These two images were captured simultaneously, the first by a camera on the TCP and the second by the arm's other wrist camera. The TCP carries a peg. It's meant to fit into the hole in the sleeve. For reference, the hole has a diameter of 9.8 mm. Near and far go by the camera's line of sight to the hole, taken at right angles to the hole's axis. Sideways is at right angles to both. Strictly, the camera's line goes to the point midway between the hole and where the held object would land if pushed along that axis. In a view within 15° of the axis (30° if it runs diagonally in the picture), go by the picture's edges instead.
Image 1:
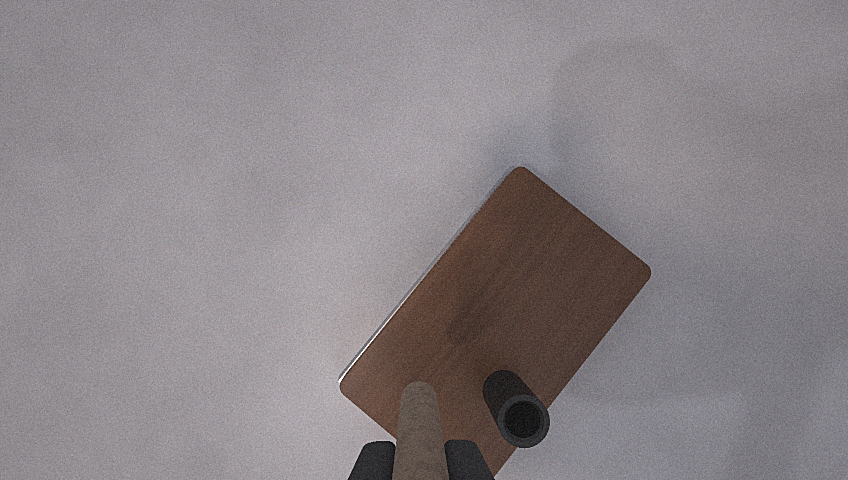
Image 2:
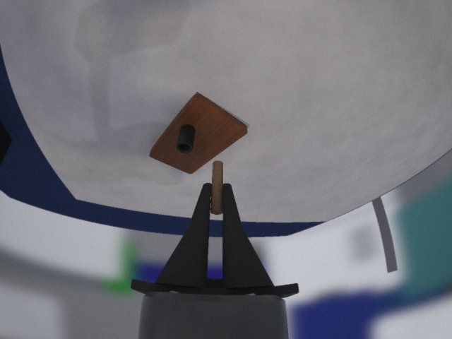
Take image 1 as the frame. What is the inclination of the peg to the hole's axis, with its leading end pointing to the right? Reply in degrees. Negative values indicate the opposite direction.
0
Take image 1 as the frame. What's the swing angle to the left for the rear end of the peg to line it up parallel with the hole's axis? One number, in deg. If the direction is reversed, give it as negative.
0
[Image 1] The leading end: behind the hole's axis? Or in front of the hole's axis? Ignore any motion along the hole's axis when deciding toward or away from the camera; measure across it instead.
In front
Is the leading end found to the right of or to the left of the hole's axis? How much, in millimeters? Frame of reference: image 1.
23.7 mm left
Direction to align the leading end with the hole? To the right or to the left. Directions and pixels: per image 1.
Right
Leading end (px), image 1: [418, 399]
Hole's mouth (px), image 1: [523, 421]
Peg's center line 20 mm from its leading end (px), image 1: [419, 440]
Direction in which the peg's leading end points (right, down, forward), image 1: [0.00, 0.05, 1.00]
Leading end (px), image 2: [217, 163]
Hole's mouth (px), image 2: [184, 148]
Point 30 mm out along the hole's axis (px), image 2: [179, 178]
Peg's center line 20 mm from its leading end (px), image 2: [217, 184]
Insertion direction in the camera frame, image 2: [0.00, -0.83, 0.55]
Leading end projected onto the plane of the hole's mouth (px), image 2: [218, 155]
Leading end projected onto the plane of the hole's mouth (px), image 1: [418, 386]
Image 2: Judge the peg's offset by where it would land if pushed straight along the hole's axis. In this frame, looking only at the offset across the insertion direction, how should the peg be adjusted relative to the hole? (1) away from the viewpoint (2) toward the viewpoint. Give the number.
2
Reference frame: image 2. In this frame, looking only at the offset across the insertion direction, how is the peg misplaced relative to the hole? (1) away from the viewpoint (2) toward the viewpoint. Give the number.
1
